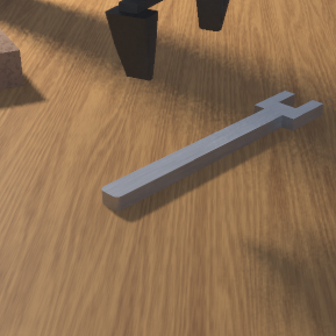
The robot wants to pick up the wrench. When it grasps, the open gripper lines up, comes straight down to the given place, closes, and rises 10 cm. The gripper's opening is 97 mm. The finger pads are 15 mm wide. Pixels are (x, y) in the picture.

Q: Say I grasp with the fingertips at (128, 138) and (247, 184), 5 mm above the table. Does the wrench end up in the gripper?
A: Yes.
